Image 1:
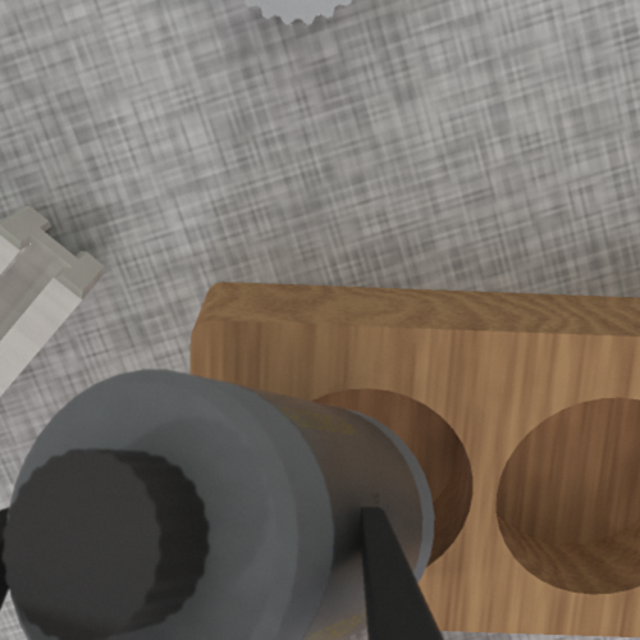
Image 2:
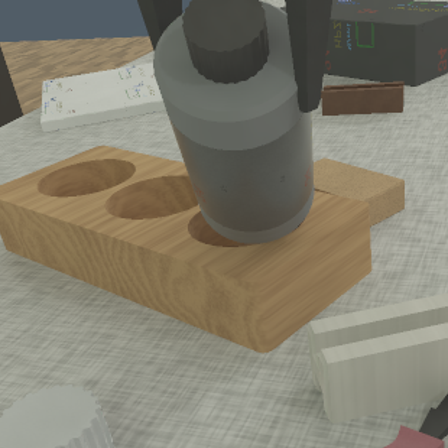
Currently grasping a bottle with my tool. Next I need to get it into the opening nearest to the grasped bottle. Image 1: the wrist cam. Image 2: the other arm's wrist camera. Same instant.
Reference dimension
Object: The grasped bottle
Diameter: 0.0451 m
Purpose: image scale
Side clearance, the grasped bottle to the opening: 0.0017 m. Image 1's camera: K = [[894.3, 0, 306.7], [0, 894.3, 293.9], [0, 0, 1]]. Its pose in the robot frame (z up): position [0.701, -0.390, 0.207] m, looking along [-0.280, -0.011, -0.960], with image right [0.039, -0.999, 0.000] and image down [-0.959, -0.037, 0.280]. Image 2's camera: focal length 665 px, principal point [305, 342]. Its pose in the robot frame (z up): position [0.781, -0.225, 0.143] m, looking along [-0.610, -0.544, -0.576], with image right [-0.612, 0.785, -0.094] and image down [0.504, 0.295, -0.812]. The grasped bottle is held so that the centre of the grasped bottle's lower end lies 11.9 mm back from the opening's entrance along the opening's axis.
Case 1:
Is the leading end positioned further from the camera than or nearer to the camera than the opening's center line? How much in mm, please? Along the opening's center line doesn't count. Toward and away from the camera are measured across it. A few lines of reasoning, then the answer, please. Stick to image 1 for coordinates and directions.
Image 1: leading end at [330, 517], opening at [362, 490]
Image 2: leading end at [256, 194], opening at [246, 219]
Let g be the gap along the axis, d the offset away from image 1's camera, and s the offset to the right in image 1
s ≈ -7.5 mm
In image 1 it looks 4.6 mm out along the axis: 0.48 g + 0.88 d + 0.03 s = 4.6
In image 2 it looks 8.6 mm out along the axis: 0.91 g + 0.32 d + 0.25 s = 8.6
Solving: g = 11.9 mm, d = -1.0 mm
=> nearer, 1.0 mm
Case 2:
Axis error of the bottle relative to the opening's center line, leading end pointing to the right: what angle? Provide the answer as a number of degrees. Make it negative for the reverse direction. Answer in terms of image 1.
19
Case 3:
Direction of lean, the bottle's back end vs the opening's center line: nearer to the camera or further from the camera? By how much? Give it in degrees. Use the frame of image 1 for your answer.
nearer, 30 deg
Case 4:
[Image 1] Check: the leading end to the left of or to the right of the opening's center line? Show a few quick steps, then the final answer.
Leading end at [330, 517], opening at [362, 490]
Gap along the axis ≈ 11.9 mm
Pushed straight in, it lands at [328, 489]
Its miss has a component of 34.0 px to the left
Scale that way ≈ 4.55 px/mm
Offset = 34.0 / 4.55 = 7.5 mm
=> left
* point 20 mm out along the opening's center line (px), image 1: [368, 540]
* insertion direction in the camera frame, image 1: [0.00, -0.28, 0.96]
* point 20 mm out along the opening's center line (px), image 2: [239, 171]
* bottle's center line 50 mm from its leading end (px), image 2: [240, 109]
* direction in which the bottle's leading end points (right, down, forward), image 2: [0.03, 0.34, 0.94]
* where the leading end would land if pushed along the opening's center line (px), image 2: [260, 222]
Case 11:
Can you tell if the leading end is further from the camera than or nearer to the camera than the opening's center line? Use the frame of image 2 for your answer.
nearer
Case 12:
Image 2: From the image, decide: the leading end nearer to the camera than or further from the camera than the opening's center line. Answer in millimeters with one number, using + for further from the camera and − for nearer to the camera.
-5.4
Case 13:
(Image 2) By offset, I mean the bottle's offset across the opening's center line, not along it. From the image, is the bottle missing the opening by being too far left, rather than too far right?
No
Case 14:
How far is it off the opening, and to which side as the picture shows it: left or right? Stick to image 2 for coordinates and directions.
5.3 mm to the right
